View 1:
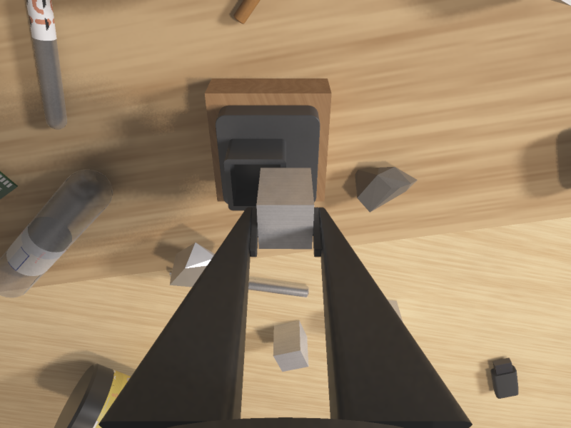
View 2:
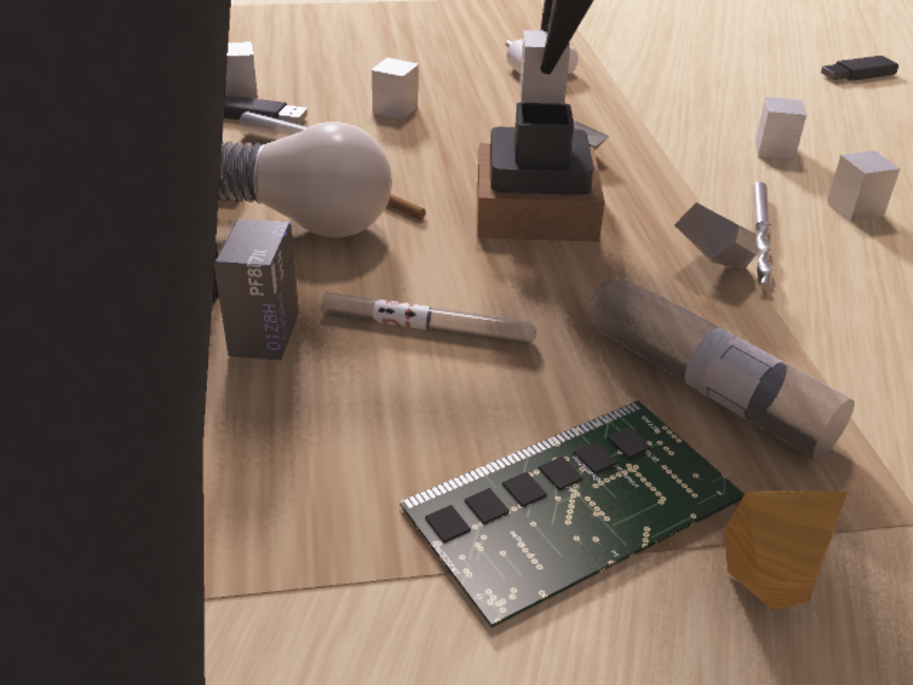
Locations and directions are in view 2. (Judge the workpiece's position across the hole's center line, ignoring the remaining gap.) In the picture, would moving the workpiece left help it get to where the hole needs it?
No

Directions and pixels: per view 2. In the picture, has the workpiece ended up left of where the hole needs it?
Yes

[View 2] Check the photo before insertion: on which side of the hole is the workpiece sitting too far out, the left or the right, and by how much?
The left, 2 mm

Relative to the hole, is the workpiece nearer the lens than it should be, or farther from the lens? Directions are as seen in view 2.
Farther

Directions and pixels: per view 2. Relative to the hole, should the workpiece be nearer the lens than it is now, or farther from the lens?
Nearer
